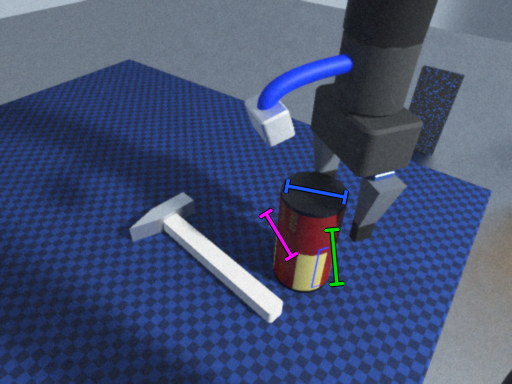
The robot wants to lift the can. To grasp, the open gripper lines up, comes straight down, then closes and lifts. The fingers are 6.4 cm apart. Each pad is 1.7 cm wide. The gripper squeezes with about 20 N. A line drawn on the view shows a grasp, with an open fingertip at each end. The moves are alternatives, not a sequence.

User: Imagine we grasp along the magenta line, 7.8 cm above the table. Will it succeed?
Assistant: No.

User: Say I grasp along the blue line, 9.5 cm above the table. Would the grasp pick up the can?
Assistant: No.
